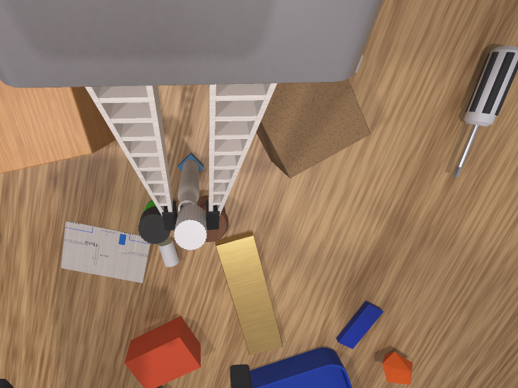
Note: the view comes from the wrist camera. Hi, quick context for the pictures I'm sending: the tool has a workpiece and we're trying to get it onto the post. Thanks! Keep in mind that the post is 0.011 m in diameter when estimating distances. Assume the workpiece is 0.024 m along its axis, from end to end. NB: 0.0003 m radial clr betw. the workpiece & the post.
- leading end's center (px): (191, 217)
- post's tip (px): (187, 209)
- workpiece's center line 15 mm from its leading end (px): (190, 228)
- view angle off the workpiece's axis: 19.7°
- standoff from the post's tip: 21.3 mm
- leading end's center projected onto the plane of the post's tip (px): (192, 205)
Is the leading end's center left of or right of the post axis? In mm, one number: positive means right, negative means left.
2.8
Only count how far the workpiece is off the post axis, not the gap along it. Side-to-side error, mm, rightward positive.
2.8 mm
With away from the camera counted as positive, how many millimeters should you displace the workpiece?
2.6 mm
